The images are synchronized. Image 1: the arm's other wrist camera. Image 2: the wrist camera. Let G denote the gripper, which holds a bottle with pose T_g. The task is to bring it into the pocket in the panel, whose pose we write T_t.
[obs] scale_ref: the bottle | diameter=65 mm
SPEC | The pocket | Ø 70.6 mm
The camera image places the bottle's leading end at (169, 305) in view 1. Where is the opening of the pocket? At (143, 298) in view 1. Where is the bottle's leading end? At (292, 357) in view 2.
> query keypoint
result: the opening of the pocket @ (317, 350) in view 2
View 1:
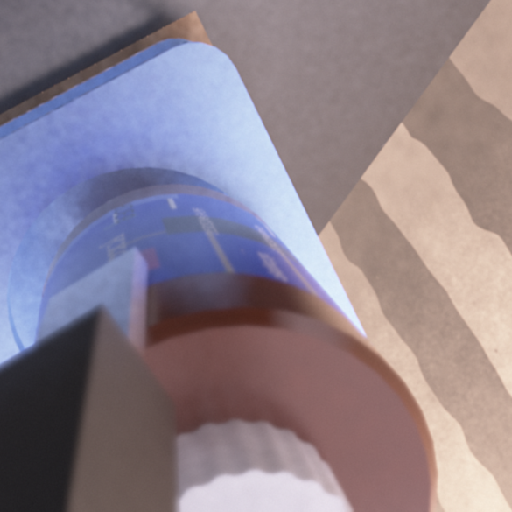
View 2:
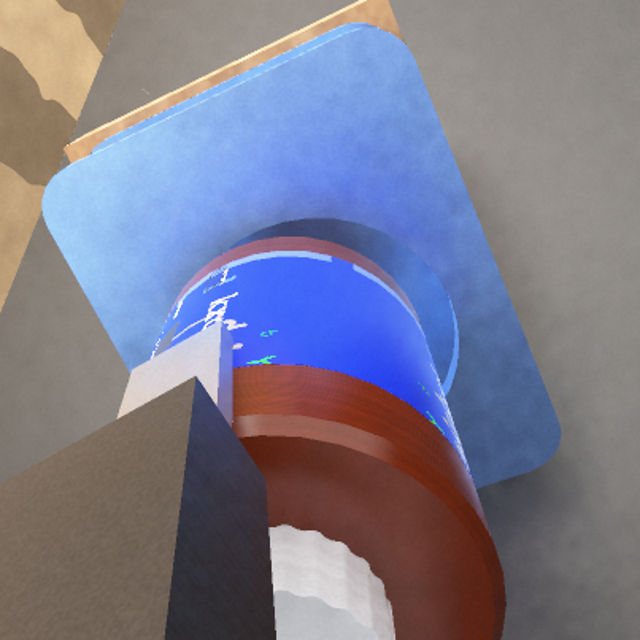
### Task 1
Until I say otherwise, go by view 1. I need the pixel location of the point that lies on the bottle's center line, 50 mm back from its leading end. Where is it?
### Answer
(199, 406)

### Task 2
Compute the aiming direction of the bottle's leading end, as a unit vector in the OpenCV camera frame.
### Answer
[-0.10, -0.21, 0.97]

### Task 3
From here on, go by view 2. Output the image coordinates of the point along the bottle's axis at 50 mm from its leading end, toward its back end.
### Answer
(285, 480)

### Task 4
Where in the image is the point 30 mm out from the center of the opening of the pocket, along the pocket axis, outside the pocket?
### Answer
(319, 412)

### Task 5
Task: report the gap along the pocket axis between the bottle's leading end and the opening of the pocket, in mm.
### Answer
5.4 mm

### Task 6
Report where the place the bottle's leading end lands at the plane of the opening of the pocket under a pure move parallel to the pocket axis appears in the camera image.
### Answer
(292, 348)

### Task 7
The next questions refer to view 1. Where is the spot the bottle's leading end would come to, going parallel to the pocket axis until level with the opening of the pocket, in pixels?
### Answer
(167, 298)

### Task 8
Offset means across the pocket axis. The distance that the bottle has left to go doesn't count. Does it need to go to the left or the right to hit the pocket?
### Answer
left

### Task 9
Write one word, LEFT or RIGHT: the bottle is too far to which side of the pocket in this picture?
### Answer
RIGHT

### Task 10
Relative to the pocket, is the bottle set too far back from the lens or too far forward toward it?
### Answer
Too far back from the lens, 1.5 mm.

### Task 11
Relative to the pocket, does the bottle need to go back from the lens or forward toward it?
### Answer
Forward toward the lens, 1.5 mm.

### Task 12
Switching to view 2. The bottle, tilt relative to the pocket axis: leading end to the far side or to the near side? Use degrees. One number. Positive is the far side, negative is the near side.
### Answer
0
